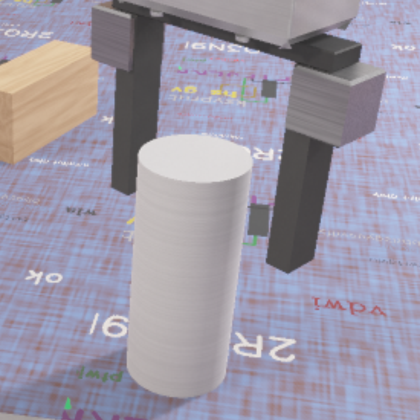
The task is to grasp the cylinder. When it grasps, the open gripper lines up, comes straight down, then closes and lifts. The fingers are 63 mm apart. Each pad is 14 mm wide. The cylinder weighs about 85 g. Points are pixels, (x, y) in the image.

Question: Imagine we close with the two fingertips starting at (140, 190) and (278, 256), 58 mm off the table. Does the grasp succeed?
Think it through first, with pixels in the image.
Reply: Way in: clear.
The fingers overlap it by 28 mm from their tips.
Width at the pads: 36 mm
Once gripped, the pads press on it about 10° from head-on.
Weight: about 85 g
Center of mass: (184, 268), 11 mm horizontally from the middle of where it's gripped
The pads can hold that.
Answer: Yes.
